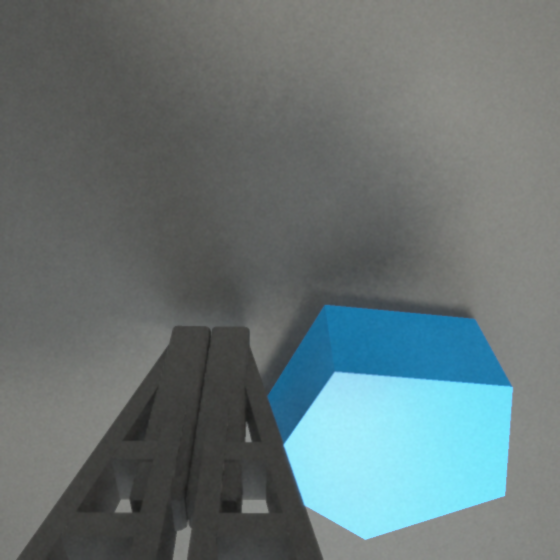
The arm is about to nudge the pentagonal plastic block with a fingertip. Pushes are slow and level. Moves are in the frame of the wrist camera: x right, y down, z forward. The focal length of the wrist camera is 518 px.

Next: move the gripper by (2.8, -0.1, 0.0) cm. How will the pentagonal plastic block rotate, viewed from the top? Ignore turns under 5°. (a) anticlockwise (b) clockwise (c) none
b
